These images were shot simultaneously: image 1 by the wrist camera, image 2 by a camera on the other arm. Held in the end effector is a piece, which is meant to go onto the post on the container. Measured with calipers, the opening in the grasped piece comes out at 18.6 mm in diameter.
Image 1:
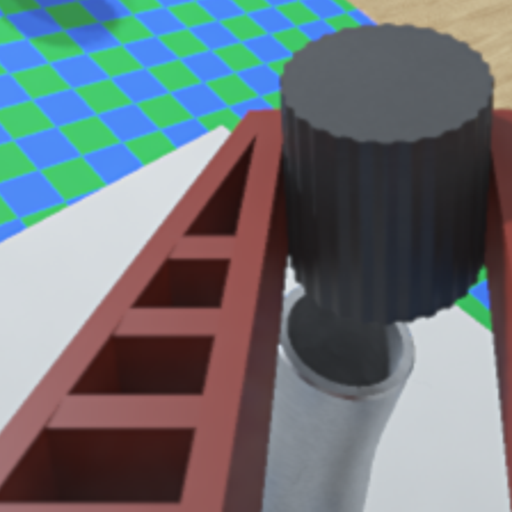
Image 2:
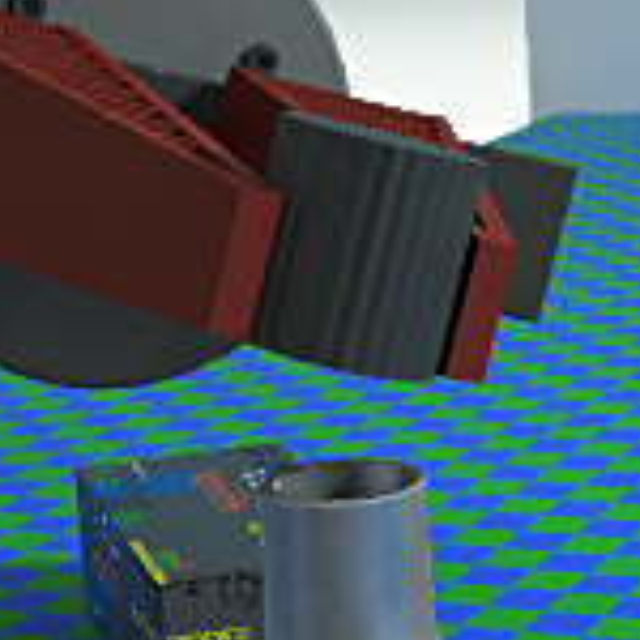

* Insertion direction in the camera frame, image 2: [0.04, 0.99, 0.16]
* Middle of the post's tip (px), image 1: x=345, y=335
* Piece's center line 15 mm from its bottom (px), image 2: x=364, y=216

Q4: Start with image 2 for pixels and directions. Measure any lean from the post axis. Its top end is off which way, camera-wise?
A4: Away from the camera.

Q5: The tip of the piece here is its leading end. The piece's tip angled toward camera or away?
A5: toward
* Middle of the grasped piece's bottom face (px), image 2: x=329, y=353

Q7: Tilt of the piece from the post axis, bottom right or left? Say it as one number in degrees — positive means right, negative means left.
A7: -17.2

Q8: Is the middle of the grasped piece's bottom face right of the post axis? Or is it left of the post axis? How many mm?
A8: 0.6 mm left
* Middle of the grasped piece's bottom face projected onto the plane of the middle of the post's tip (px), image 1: x=351, y=333
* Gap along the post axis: 13.9 mm
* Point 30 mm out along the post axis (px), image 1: x=426, y=144
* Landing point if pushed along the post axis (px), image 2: x=336, y=482
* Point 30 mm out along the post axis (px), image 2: x=326, y=202
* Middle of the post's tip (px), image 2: x=342, y=480
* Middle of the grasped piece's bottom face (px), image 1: x=386, y=250

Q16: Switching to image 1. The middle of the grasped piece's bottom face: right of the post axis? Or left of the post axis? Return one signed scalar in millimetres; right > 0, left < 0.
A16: 0.6

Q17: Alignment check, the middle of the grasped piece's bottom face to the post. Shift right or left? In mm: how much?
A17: 0.6 mm left
